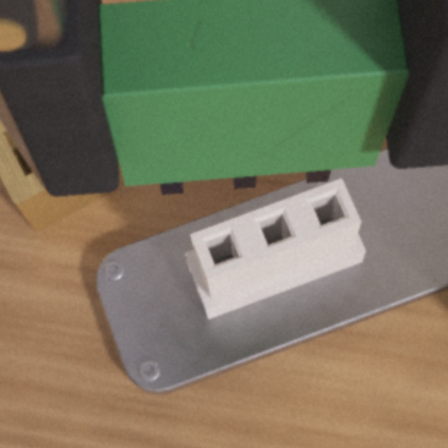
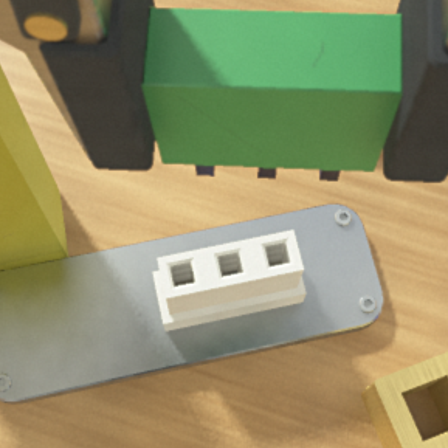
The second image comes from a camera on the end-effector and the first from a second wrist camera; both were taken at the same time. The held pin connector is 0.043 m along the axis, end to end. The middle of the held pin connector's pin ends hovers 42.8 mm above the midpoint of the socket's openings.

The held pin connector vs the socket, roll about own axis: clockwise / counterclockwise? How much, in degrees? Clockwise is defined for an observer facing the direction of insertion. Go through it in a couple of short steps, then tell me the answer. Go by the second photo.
Across its tip, its midline runs from (197, 167) to (338, 172)
Matched to the socket, that would run from (198, 185) to (335, 155)
So it's rolled about 16° clockwise
=> 16 deg clockwise
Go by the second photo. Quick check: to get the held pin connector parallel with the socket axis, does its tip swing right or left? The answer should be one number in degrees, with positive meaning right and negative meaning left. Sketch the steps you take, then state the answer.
Tip at (267, 170)
30 mm back along its center line: (270, 93)
If it were straight, that would be at (279, 90)
The difference has a component of 7.9 px left
At about 6.27 px/mm, that's 7.9 / 6.27 = 1.3 mm
Its rear end leans asin(1.3 / 30) = 2° that way, so its tip points right
=> -2
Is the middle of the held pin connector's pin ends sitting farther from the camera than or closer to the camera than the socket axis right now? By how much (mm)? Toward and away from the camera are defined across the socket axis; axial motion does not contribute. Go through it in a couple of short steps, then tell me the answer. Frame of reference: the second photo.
The second photo: tip at (267, 170), socket at (230, 263)
The first photo: tip at (244, 178), socket at (275, 228)
Let g be the gap along the axis, d the offset away from the second photo's camera, and s the offset to the right in the second photo
s ≈ 5.8 mm
In the second photo it looks 18.7 mm out along the axis: 0.31 g + 0.95 d - 0.05 s = 18.7
In the first photo it looks 8.1 mm out along the axis: 0.33 g - 0.94 d - 0.07 s = 8.1
Solving: g = 42.9 mm, d = 6.0 mm
=> 6.0 mm farther
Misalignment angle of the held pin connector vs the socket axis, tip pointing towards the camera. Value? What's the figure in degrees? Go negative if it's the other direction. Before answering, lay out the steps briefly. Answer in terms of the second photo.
If it were straight, the held pin connector would be seen about 25° from end-on
It's seen about 24° from end-on
Its rear end leans 25 - 24 = 1° closer to the camera, so its tip points farther from the camera
=> -1
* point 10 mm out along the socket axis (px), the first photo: (275, 211)
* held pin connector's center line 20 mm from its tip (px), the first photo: (246, 122)
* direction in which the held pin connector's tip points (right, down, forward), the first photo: [0.04, 0.28, 0.96]
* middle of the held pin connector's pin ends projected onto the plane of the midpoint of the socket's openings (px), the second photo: (256, 243)
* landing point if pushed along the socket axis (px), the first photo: (248, 256)
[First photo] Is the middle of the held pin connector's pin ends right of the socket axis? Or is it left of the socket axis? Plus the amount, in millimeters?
5.7 mm left
